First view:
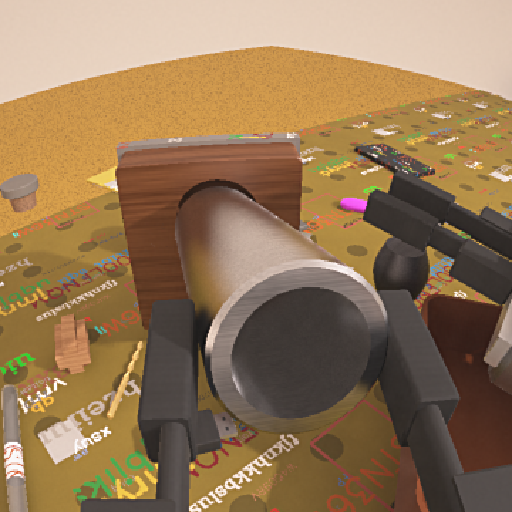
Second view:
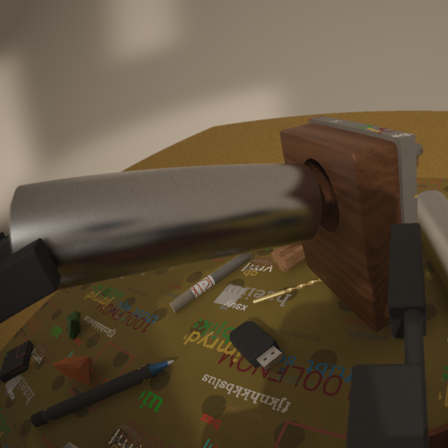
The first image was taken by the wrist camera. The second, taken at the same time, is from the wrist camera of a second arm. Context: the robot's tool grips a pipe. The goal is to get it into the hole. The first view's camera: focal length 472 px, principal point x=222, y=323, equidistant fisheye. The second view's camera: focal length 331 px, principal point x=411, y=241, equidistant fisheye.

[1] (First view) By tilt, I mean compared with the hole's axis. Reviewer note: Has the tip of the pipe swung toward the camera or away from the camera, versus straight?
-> The tip has swung 18° away from the camera.

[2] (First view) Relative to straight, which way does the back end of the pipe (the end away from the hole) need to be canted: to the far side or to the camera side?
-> Far side

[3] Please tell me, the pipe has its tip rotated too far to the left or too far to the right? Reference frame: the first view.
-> Too far to the left.

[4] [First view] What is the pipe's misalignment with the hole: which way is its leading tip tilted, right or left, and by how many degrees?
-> Left, 7 degrees
